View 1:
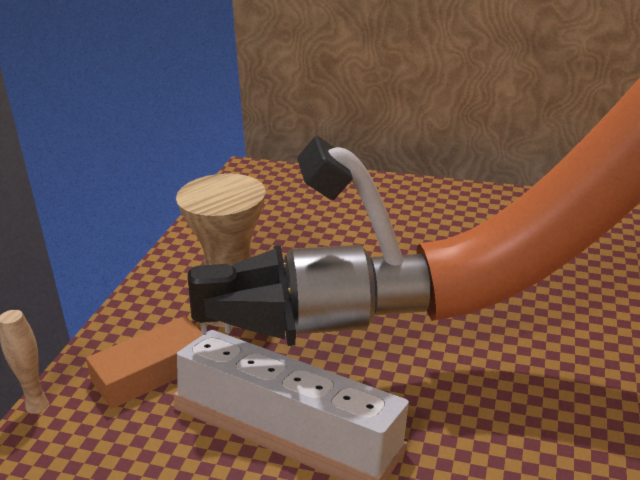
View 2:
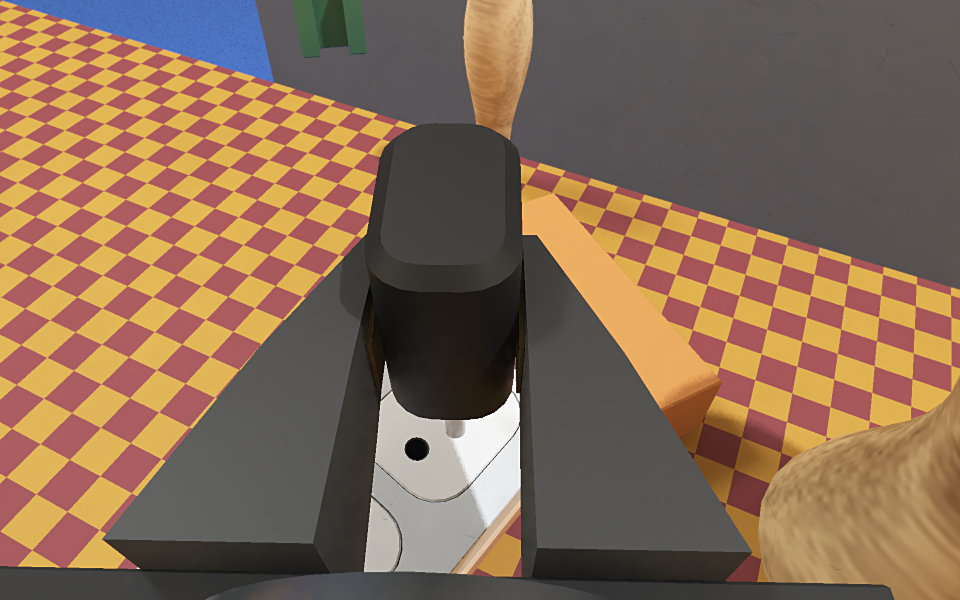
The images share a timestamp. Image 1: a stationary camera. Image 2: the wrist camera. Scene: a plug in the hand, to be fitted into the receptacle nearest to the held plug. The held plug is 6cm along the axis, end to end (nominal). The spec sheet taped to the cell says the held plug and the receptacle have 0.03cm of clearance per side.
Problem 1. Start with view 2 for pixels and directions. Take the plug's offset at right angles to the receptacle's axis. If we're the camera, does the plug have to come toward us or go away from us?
toward us
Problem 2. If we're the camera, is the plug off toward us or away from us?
away from us
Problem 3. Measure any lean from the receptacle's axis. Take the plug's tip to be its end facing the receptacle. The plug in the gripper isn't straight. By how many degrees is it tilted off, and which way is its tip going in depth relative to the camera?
2°, tip toward the camera
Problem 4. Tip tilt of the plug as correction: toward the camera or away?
As correction, the tip should be tilted 2° away from the camera.
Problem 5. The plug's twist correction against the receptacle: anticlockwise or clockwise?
The twist correction is clockwise.
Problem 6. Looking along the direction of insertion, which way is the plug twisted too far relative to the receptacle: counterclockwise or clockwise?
counterclockwise
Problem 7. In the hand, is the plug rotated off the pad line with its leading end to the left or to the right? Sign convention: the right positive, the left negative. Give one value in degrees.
0
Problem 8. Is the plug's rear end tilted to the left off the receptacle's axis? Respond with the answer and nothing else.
Yes
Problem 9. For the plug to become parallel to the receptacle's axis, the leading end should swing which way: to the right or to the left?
Left
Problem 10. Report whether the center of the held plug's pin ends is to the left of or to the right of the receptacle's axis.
Right
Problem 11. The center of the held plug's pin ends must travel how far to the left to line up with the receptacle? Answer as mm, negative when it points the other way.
1.2
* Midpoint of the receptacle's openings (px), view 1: [216, 349]
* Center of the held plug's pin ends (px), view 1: [216, 332]
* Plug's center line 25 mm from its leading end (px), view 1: [214, 308]
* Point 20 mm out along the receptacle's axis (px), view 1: [217, 327]
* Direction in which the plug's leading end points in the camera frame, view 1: [-0.02, 0.84, 0.54]
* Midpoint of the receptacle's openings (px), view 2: [443, 421]
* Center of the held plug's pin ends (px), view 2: [457, 391]
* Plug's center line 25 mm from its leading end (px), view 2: [453, 324]
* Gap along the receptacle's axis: 14.5 mm
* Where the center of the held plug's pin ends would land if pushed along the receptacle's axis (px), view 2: [449, 419]
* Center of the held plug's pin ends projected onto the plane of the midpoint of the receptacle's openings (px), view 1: [216, 348]
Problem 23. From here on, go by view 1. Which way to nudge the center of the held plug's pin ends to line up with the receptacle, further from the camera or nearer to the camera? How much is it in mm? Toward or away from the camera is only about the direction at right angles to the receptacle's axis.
Nearer, 1.3 mm
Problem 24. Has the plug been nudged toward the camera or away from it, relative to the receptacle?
Away from it
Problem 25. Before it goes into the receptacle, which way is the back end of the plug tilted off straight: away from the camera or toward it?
The back end is tilted 9° toward the camera.
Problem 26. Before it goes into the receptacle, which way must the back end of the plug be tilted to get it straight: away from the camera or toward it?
The back end must be tilted 9° away from the camera.
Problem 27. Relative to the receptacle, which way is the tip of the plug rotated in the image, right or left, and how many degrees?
Right, 3 degrees
